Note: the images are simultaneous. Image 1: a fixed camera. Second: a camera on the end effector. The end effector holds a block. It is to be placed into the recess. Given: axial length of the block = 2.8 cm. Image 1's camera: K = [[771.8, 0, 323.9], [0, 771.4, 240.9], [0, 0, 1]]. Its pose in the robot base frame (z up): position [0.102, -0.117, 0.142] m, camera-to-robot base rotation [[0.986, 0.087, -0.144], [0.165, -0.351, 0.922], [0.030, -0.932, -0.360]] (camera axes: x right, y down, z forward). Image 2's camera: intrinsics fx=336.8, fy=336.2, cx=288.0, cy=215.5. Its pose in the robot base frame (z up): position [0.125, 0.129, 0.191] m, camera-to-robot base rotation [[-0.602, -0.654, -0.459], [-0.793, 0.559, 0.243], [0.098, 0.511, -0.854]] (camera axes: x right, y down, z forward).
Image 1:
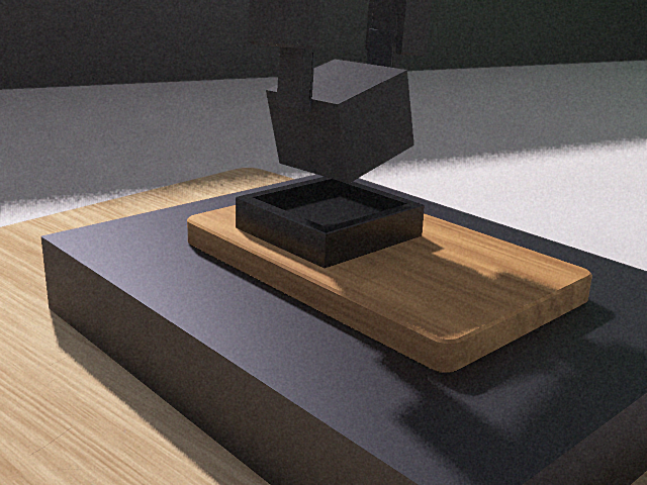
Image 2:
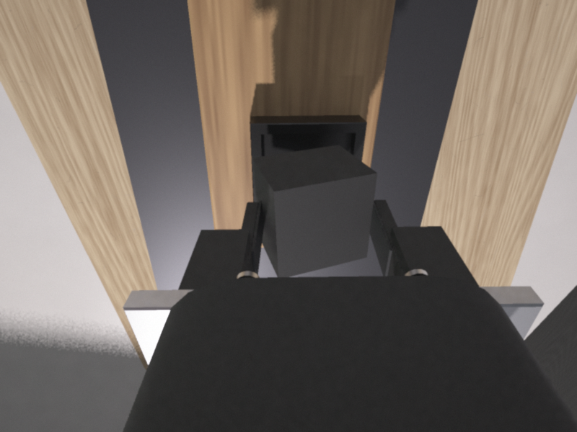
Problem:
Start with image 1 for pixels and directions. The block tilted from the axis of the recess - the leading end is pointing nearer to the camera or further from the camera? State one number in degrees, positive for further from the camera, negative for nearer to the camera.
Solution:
9
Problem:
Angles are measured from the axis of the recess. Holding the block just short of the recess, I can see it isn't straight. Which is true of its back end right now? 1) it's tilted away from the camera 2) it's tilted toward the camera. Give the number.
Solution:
2
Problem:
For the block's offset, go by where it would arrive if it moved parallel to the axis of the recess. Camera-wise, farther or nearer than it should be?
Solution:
Farther
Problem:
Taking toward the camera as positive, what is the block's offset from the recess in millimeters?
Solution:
-3.5 mm
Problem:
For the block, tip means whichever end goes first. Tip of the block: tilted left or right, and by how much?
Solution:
Right by 10°
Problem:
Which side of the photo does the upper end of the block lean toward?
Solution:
The left.
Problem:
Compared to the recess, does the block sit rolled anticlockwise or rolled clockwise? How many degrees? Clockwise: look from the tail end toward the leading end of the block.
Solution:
2° anticlockwise
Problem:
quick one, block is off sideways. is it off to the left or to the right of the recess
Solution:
to the right
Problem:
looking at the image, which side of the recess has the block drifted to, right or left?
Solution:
right
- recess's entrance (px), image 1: (329, 200)
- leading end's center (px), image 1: (346, 154)
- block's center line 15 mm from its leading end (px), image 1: (341, 115)
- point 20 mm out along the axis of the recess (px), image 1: (331, 147)
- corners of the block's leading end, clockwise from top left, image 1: (279, 163), (344, 129), (414, 145), (348, 183)
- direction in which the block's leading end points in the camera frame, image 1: [0.14, 0.86, 0.49]
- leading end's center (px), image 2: (297, 192)
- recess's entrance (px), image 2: (307, 177)
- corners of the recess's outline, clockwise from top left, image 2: (260, 134), (356, 132), (346, 214), (263, 217)
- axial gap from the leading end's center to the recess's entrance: 16.6 mm
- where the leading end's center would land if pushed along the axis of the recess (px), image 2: (292, 175)
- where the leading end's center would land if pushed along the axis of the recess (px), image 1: (344, 198)
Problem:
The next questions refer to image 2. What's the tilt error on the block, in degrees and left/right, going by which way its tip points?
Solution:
12° left
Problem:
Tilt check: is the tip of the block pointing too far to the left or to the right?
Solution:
left
